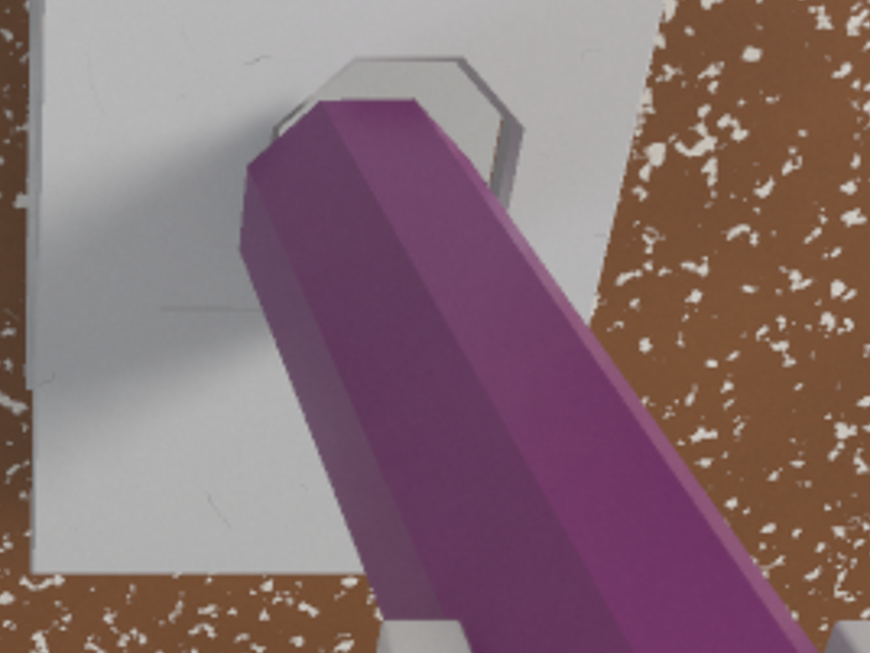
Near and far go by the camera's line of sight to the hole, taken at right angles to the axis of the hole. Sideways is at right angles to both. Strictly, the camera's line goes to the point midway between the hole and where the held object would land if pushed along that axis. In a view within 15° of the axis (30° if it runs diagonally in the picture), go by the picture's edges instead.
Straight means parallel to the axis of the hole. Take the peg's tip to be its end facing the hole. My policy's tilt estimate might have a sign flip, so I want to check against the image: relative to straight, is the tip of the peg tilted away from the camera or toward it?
The tip is tilted toward the camera.
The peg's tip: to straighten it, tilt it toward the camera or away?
Away, by 2°.
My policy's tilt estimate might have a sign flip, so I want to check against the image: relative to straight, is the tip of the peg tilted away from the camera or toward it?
The tip is tilted toward the camera.
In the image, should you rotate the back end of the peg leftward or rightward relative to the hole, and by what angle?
Leftward, 3°
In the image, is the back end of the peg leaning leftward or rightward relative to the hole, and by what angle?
Rightward, 3°
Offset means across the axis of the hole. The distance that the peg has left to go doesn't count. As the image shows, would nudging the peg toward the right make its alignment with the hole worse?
No
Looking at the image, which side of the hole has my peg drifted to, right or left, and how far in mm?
Left, 5 mm
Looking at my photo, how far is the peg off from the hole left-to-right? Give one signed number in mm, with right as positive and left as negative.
-5 mm
